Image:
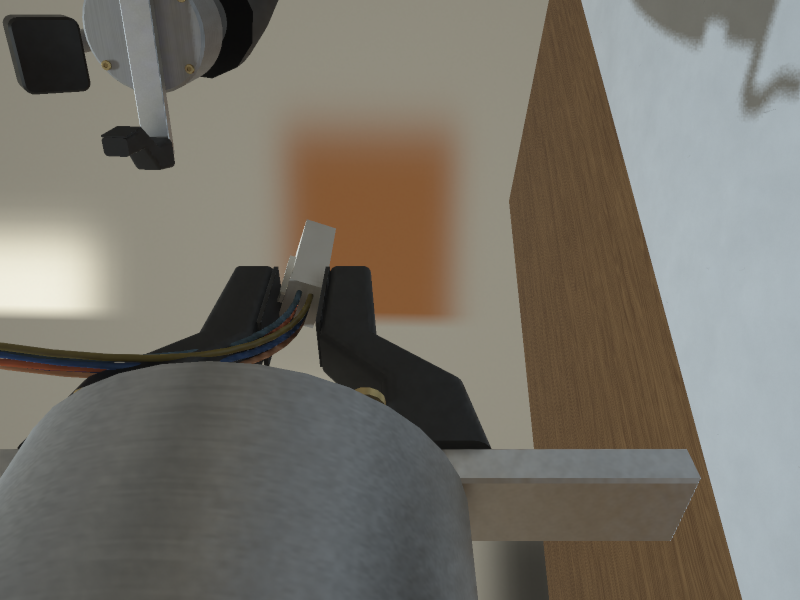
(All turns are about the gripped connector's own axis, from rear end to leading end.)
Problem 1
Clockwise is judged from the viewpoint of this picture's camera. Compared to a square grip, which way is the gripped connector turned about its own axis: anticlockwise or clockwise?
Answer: clockwise

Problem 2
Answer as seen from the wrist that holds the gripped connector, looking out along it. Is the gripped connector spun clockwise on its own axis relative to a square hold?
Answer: yes

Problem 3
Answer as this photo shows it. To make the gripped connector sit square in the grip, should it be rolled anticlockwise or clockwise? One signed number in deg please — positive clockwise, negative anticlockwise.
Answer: -20.3
